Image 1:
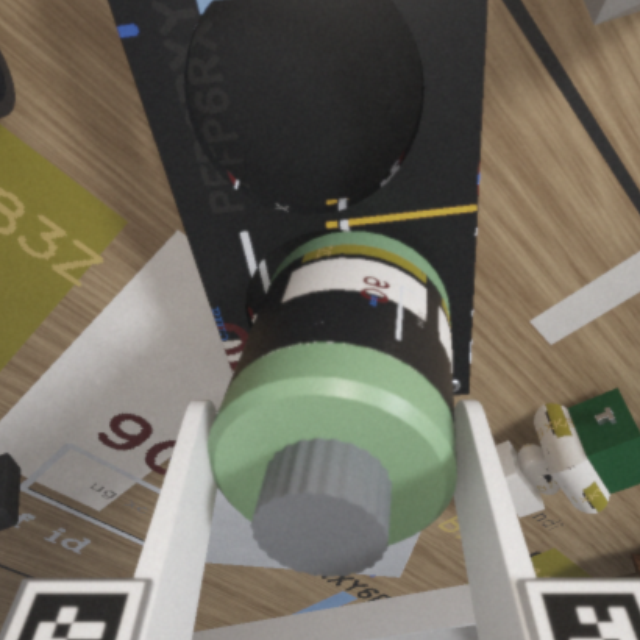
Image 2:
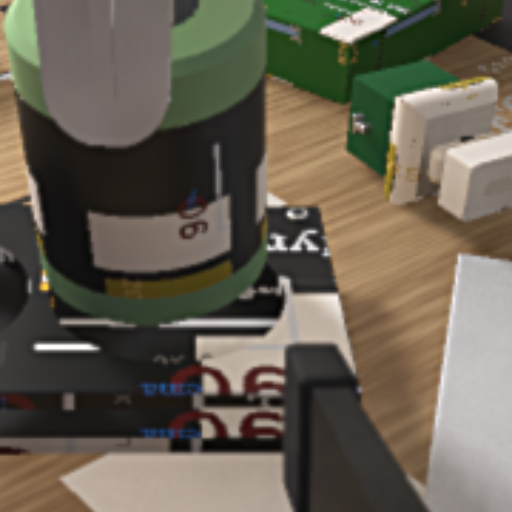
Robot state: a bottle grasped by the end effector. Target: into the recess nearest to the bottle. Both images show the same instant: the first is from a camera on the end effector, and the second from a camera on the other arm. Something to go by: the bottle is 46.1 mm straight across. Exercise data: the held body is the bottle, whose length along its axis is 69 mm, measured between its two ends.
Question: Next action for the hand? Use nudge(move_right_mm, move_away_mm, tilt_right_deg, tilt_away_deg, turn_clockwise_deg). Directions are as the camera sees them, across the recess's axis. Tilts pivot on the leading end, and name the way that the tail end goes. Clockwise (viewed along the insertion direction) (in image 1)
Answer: nudge(-5.3, 3.1, 7, 4, 0)
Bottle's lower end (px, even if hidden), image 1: [357, 313]
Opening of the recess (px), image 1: [336, 312]
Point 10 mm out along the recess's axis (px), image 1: [336, 336]
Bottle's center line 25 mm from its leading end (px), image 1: [346, 374]
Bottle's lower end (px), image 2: [155, 257]
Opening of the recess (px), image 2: [168, 292]
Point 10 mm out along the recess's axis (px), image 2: [169, 250]
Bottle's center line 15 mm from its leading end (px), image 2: [150, 197]
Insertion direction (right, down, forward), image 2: [-0.04, 0.81, 0.59]
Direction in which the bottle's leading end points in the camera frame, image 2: [0.03, 0.73, 0.68]
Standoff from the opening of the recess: 5.0 mm
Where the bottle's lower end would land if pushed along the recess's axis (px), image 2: [155, 277]
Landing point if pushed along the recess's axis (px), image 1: [356, 302]
